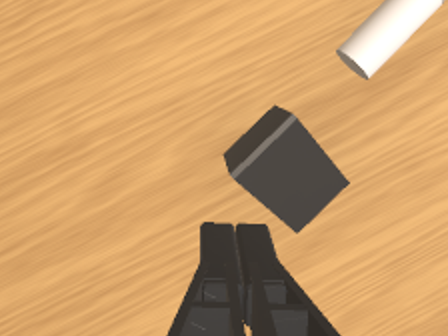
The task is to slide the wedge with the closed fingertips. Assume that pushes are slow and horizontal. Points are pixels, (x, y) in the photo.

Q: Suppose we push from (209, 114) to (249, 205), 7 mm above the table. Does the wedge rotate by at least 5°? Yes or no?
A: Yes
